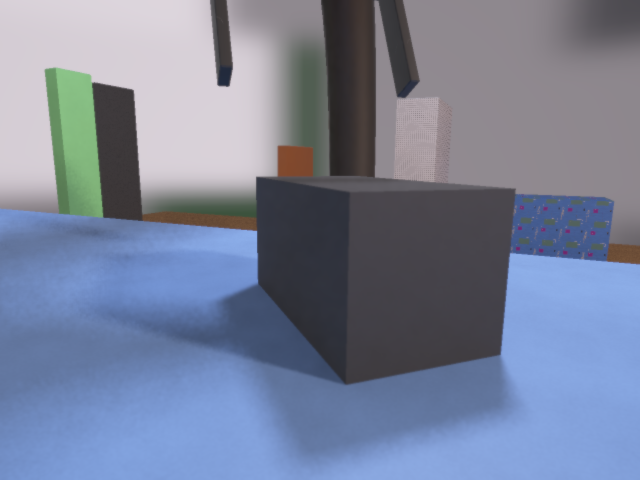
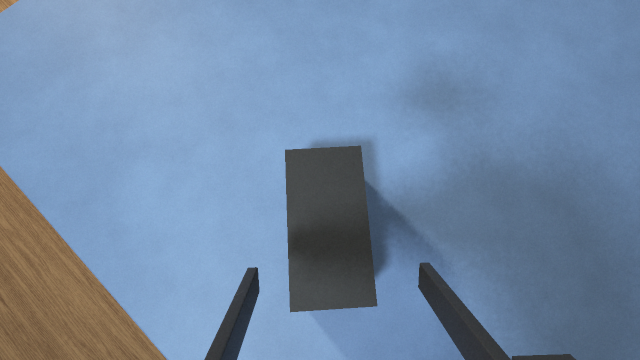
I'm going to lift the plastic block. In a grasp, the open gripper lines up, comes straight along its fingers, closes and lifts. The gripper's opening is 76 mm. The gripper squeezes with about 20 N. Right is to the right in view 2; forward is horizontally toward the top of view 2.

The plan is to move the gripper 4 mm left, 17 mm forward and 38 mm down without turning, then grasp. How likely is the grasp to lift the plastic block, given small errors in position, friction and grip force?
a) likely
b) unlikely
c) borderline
c

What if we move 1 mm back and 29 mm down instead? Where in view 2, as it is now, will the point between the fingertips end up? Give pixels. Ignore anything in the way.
[335, 272]

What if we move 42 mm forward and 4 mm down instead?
[337, 192]

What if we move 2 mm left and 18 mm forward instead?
[334, 237]

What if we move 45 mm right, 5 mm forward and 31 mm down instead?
[410, 262]

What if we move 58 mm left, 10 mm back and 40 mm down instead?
[238, 287]

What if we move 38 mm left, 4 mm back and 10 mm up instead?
[252, 290]

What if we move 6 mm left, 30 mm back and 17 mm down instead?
[325, 336]

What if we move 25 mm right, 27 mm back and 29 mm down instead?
[380, 323]
